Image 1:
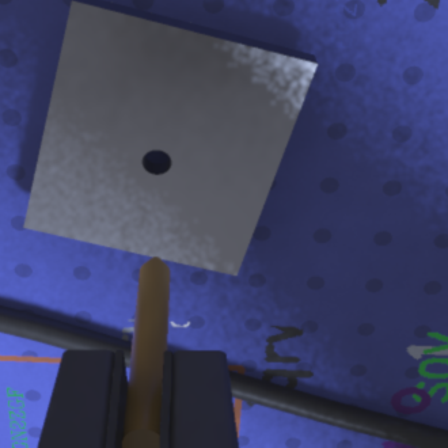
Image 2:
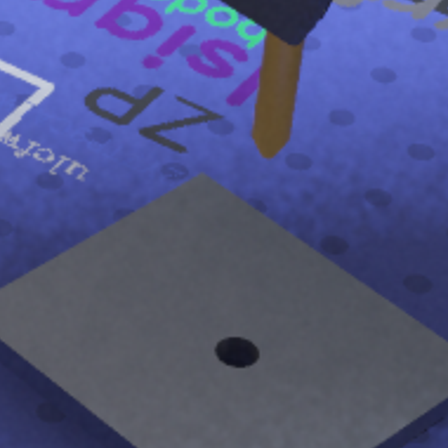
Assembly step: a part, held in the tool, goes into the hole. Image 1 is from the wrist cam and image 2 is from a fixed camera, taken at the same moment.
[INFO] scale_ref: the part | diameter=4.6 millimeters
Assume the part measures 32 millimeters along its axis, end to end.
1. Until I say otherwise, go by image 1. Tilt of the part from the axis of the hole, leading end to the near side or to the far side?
far side

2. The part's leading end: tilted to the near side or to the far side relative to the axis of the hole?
far side
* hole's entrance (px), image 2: [237, 352]
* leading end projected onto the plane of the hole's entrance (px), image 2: [230, 338]
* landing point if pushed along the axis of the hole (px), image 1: [166, 153]
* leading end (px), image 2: [267, 154]
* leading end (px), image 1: [155, 261]
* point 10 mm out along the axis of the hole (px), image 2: [249, 294]

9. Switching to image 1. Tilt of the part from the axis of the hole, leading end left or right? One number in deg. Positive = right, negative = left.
-1

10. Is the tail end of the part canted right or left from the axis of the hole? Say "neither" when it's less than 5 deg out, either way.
neither
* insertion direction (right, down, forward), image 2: [0.00, 0.67, 0.74]
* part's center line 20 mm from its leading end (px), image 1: [148, 360]
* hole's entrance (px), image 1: [156, 162]

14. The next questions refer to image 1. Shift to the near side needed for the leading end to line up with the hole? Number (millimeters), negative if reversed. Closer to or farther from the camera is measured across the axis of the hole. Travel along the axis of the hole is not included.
-2

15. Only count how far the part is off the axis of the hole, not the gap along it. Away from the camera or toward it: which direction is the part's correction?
Away from the camera.
